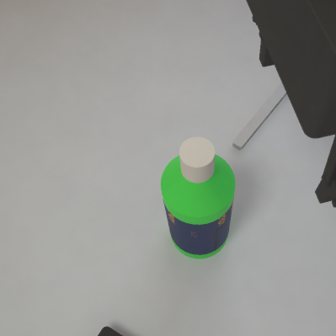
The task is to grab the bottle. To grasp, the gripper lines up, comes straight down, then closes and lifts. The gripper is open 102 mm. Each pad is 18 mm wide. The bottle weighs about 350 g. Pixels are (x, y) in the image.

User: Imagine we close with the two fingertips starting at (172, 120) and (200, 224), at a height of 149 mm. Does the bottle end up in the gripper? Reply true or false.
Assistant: true
